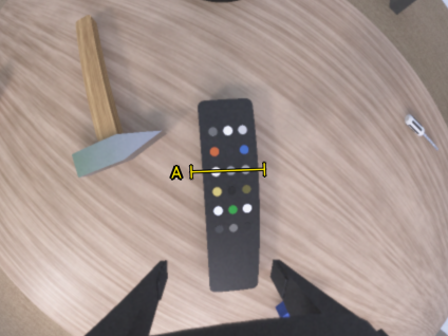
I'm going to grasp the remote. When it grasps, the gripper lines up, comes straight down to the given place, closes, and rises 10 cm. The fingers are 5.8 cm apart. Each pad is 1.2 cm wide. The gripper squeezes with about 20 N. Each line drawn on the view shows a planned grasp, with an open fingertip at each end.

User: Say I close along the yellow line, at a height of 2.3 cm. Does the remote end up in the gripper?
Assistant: No.
